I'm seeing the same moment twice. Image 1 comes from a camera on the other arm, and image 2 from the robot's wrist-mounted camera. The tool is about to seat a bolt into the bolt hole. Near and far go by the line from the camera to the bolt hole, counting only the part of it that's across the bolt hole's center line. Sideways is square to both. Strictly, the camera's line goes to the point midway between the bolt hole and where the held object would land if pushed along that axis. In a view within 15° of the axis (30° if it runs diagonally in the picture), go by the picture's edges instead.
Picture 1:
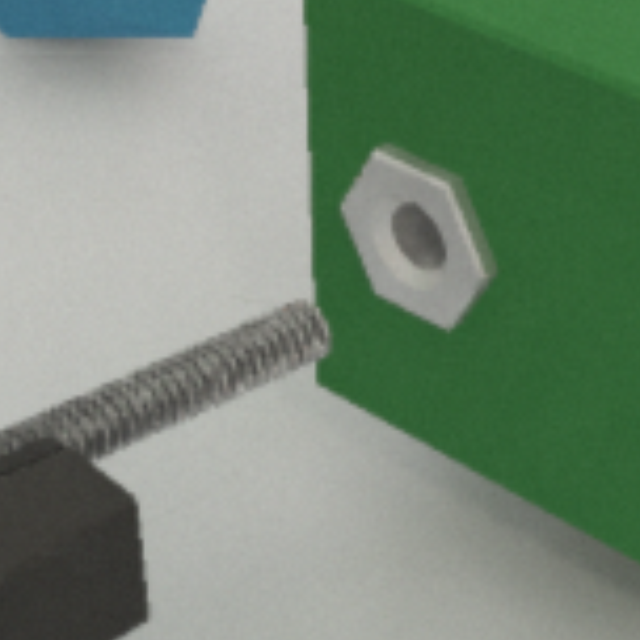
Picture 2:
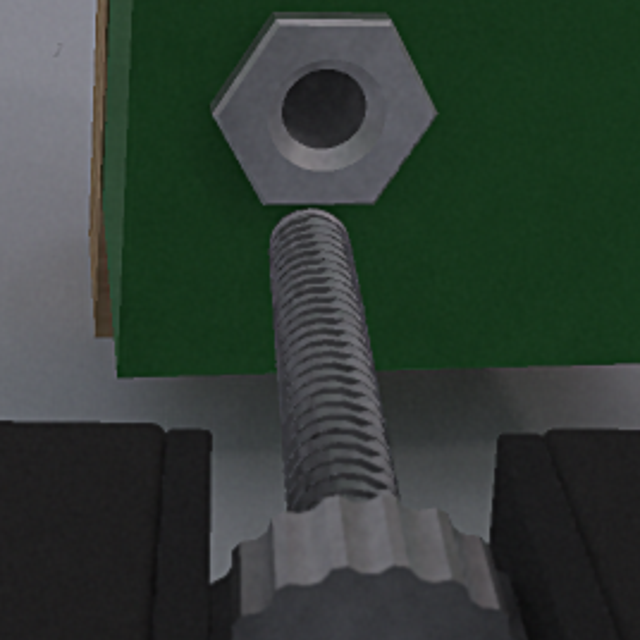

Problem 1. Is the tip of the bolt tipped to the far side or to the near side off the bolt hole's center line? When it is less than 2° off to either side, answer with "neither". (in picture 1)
Near side

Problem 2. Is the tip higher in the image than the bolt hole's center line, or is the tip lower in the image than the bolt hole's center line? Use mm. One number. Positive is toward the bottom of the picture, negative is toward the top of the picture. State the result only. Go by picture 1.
2

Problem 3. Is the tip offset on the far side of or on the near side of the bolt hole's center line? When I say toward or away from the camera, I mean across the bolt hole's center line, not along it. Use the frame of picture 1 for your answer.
Far side

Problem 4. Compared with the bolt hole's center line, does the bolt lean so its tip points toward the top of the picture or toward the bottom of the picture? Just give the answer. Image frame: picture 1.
Down

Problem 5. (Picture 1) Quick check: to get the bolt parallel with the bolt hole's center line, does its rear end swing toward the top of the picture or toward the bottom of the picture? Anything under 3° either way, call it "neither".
Down
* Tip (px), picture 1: (312, 327)
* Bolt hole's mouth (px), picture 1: (409, 242)
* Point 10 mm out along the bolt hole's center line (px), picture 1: (331, 287)
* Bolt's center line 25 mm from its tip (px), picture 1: (76, 433)
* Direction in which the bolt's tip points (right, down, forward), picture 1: [0.73, -0.33, 0.60]
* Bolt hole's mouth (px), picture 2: (327, 116)
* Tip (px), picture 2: (309, 243)
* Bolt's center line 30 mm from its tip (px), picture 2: (346, 530)
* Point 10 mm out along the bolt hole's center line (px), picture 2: (355, 171)
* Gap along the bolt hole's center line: 10 mm
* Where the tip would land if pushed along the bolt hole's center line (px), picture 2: (286, 183)
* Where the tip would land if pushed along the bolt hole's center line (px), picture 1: (386, 284)
